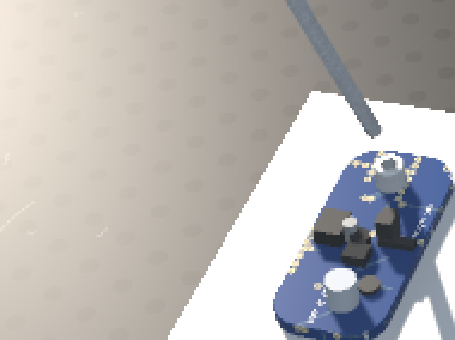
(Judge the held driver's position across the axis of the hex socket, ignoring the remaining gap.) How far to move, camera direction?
6.9 mm toward the camera.

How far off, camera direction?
6.9 mm too far from the camera.

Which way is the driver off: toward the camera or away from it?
Away from the camera, 6.9 mm.

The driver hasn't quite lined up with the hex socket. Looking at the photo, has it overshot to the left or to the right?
It has overshot to the left.

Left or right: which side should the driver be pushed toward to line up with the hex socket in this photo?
right

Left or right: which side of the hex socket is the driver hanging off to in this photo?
left

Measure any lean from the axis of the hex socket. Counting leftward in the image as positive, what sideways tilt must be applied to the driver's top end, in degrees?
-18°

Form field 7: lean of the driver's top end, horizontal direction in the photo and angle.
Left, 18°
